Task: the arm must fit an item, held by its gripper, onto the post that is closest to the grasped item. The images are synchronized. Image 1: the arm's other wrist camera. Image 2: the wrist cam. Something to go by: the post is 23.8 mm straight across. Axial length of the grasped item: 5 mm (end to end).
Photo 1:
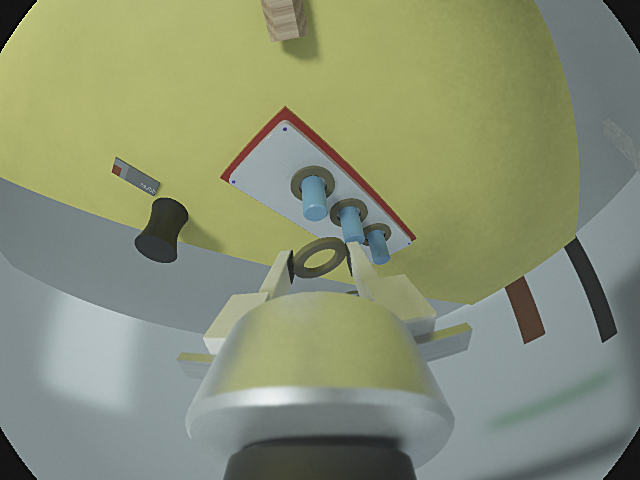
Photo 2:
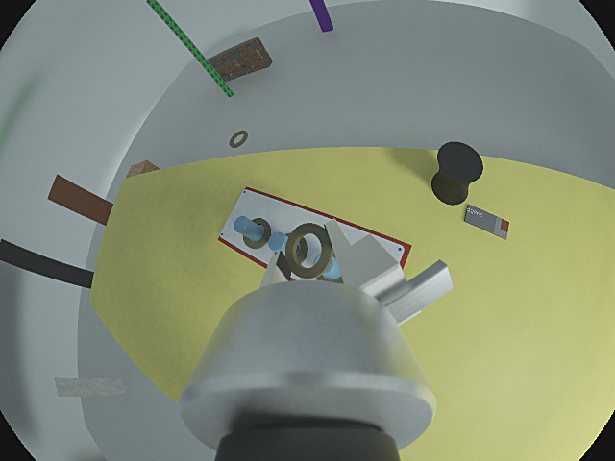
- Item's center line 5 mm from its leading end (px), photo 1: (321, 261)
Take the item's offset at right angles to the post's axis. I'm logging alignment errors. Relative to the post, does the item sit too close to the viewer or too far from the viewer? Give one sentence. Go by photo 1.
It sits too far from the viewer.
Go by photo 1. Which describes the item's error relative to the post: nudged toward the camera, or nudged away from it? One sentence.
It's nudged away from the camera.
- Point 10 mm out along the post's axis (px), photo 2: (321, 261)
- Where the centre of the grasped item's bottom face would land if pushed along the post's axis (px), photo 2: (324, 261)
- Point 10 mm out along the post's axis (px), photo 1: (316, 222)
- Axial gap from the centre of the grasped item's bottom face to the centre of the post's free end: 46.2 mm
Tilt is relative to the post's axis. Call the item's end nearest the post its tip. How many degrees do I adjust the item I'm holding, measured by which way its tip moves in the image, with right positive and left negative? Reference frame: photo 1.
18°
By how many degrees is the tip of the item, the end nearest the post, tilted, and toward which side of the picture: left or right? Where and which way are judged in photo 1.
18° to the left
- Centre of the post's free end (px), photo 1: (315, 214)
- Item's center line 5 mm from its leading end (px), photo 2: (306, 250)
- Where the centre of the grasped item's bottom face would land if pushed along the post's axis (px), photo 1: (314, 215)
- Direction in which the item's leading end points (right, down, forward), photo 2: [0.58, 0.15, 0.80]
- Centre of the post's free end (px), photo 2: (324, 263)
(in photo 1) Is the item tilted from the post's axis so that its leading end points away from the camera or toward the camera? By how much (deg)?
Away, 1°
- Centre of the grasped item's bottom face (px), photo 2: (309, 250)
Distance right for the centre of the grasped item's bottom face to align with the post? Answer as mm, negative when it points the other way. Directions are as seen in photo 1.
1.0
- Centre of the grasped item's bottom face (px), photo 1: (318, 256)
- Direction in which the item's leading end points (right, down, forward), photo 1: [-0.39, -0.72, 0.57]
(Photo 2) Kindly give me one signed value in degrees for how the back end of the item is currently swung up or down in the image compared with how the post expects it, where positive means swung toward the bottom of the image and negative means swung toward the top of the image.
+8°
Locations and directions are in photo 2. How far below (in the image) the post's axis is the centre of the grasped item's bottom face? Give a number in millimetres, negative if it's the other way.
-2.2
